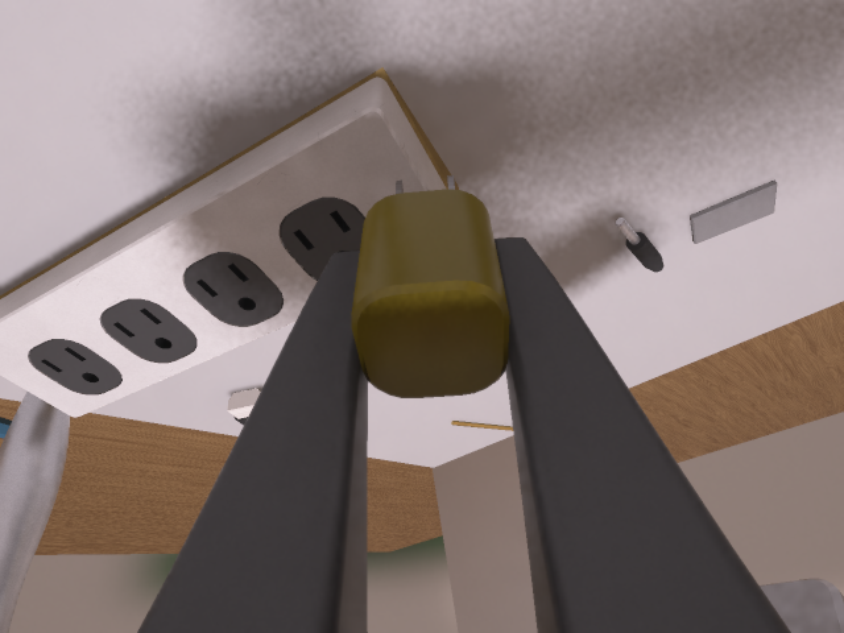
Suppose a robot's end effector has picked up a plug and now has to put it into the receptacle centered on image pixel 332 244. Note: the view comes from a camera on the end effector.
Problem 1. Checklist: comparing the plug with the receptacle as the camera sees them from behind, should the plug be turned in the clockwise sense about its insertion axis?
No
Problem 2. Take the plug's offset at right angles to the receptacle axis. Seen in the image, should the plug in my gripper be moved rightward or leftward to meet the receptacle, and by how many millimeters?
Leftward, 25 mm
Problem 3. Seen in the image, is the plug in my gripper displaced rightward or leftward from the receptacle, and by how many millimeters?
Rightward, 25 mm
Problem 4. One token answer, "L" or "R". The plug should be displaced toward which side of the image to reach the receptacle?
L
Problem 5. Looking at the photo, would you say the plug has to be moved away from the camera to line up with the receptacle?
Yes
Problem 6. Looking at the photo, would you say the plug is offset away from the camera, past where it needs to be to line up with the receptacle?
No
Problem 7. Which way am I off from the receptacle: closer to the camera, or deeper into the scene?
Closer to the camera.
